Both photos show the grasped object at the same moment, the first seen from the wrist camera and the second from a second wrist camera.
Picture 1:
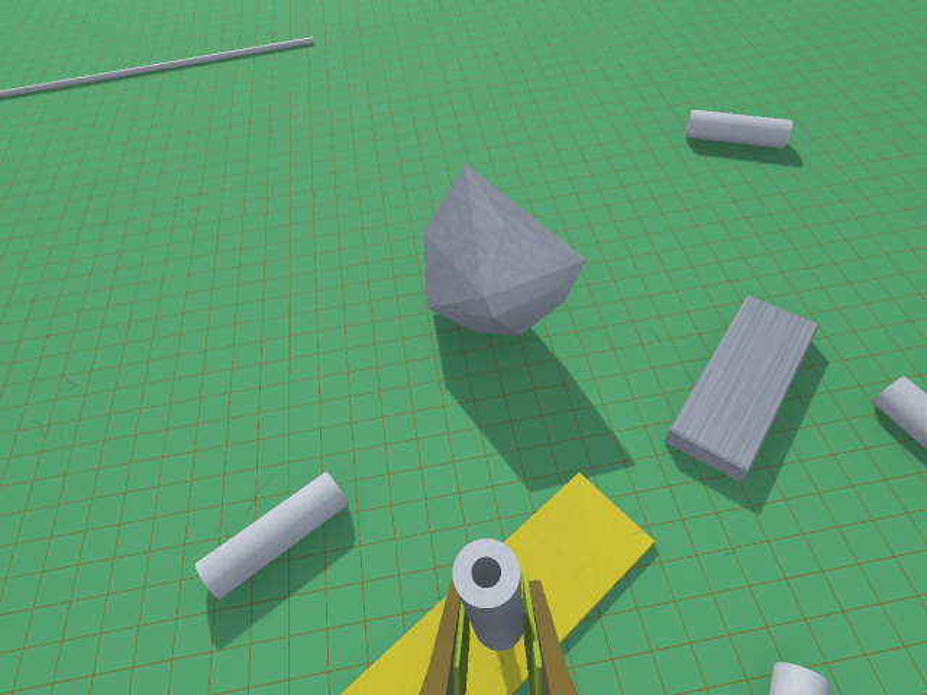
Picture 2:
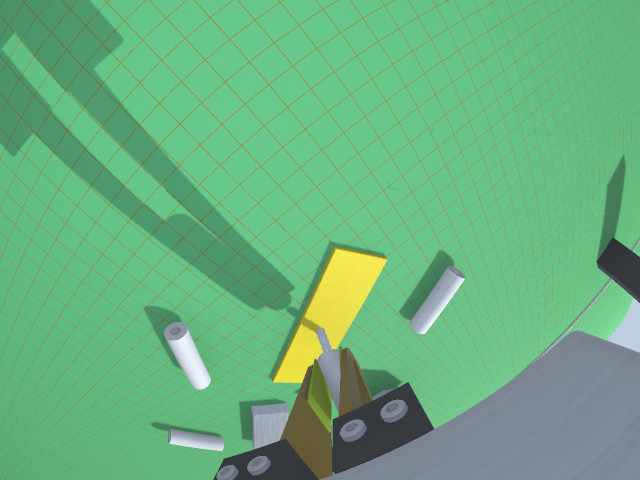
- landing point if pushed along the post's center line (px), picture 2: [326, 350]
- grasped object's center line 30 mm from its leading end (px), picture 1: [488, 581]
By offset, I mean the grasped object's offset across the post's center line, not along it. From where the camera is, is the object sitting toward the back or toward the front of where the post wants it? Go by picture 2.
front
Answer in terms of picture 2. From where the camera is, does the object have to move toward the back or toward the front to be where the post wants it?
back
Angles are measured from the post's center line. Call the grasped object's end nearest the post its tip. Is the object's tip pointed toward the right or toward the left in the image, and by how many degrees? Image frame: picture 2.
Toward the left, 2°
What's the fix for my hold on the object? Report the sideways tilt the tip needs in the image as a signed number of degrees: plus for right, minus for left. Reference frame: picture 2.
2°
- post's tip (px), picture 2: [328, 352]
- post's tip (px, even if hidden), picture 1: [499, 617]
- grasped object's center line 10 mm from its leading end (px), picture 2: [337, 376]
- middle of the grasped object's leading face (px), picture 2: [329, 357]
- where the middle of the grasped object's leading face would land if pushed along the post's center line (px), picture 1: [499, 626]
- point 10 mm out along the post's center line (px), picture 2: [335, 371]
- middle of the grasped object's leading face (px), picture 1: [498, 622]
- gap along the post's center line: 4 mm
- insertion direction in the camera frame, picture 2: [-0.27, -0.50, 0.82]
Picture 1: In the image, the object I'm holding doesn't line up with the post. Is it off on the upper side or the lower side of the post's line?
lower
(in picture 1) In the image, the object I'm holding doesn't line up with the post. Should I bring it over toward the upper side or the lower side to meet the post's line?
upper
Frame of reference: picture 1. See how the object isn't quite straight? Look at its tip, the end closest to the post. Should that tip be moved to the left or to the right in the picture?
Left
